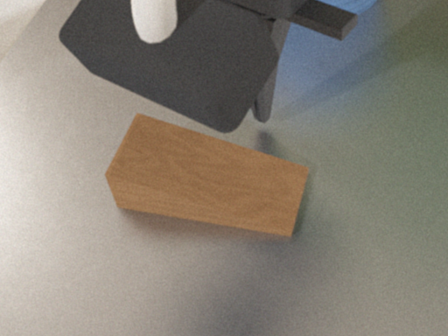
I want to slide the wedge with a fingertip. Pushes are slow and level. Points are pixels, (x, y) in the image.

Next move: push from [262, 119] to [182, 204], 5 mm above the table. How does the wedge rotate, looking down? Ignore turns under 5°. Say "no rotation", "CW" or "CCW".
CW
